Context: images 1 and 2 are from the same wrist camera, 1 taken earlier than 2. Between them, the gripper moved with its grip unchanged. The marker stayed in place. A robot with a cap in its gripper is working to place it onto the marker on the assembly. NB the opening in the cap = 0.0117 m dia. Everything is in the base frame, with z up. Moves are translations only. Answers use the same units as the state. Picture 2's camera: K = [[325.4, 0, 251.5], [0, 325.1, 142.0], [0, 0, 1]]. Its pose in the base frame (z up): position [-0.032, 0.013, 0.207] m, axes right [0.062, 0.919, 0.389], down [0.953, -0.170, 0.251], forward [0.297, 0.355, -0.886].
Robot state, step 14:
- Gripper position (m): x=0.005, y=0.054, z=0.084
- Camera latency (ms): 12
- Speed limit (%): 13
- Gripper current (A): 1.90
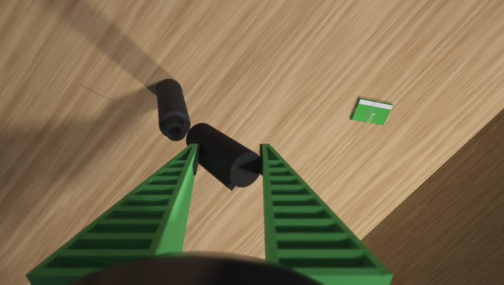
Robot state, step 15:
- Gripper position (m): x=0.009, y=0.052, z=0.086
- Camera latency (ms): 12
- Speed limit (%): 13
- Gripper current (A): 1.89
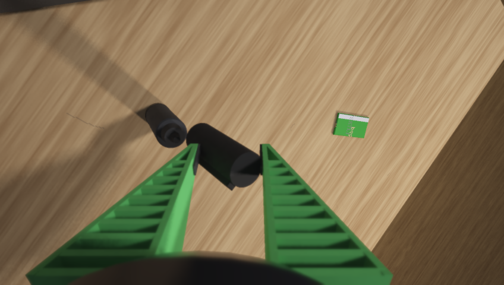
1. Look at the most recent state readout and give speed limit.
13%
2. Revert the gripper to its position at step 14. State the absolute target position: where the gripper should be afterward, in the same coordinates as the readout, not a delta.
x=0.005, y=0.054, z=0.084
